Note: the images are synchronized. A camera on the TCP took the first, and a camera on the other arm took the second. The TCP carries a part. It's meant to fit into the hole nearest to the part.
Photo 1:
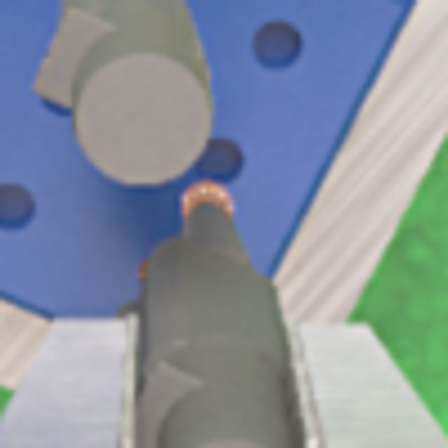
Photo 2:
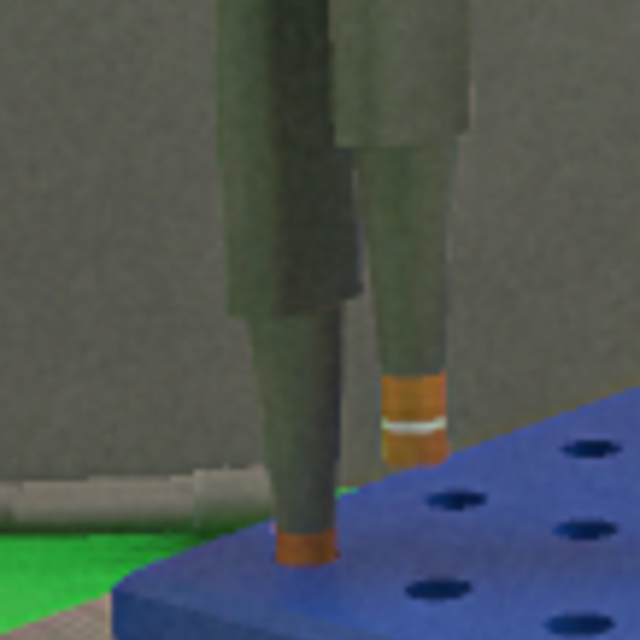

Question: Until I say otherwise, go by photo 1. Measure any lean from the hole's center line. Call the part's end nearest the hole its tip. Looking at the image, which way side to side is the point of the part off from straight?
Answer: Right
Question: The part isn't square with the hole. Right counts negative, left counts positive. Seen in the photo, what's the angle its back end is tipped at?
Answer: 3°
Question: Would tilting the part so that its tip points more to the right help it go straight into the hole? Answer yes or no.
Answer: no
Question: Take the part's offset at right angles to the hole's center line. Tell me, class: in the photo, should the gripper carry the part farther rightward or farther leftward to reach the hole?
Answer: It should carry it farther rightward.
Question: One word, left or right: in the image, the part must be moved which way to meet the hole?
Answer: right
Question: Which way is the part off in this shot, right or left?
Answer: It's off to the left.
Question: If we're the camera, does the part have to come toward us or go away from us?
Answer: toward us
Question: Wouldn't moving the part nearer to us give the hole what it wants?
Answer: Yes
